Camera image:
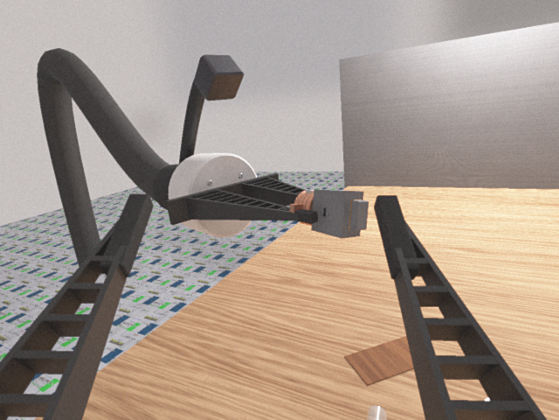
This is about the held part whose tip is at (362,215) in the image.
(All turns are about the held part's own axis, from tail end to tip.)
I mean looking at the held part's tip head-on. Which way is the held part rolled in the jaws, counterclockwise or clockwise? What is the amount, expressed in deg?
clockwise, 13 deg
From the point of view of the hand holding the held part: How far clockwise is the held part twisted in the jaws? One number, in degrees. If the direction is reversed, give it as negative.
-13
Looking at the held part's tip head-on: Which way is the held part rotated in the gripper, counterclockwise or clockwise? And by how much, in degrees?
clockwise, 13 deg
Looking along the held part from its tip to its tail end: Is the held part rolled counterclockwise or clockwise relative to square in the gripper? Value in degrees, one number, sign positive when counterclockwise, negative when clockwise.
-13
